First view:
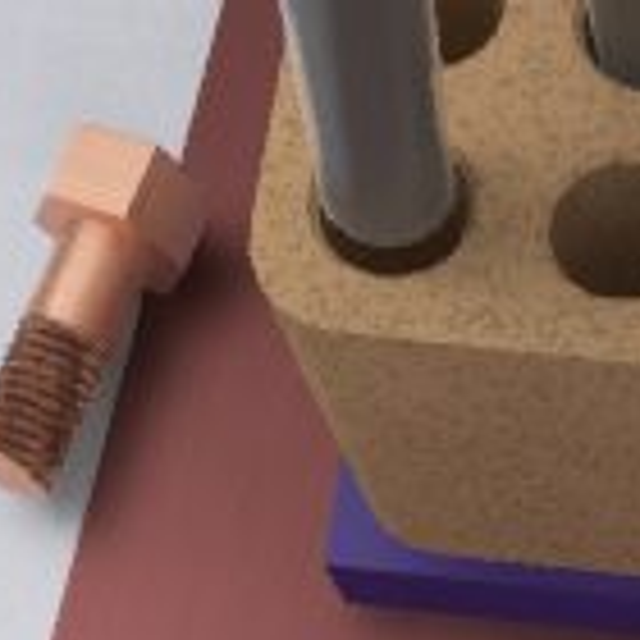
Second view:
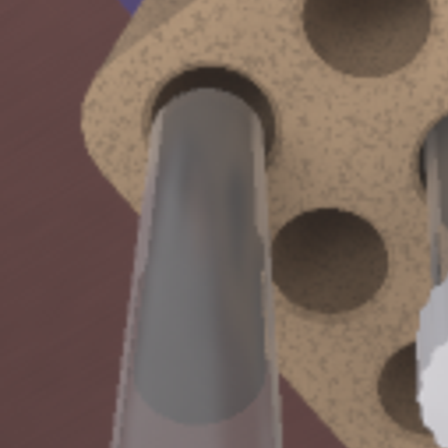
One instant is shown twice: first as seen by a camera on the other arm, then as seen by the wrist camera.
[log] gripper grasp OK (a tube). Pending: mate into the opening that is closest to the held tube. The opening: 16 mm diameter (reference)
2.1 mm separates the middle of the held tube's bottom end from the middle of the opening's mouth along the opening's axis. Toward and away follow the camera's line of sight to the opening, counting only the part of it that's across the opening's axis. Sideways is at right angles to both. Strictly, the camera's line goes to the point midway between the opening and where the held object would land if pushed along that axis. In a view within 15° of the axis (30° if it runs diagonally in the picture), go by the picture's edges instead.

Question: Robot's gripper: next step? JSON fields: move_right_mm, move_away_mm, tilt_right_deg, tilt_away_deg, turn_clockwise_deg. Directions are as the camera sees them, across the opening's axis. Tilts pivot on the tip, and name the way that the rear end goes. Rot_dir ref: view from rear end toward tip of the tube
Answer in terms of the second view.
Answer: {"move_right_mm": 0.2, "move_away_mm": -0.4, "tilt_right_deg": -7, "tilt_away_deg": 1, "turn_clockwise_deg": 0}
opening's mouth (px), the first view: (392, 201)
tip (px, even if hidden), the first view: (388, 194)
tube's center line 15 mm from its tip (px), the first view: (372, 98)
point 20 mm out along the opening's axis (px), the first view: (349, 85)
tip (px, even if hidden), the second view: (207, 136)
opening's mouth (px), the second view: (211, 128)
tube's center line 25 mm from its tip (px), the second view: (204, 234)
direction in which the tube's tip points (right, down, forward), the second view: [-0.12, -0.39, 0.91]
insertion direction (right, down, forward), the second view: [0.00, -0.36, 0.93]
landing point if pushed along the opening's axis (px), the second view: (209, 130)
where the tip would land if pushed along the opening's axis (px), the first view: (392, 205)
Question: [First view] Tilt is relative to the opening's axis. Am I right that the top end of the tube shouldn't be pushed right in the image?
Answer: Yes
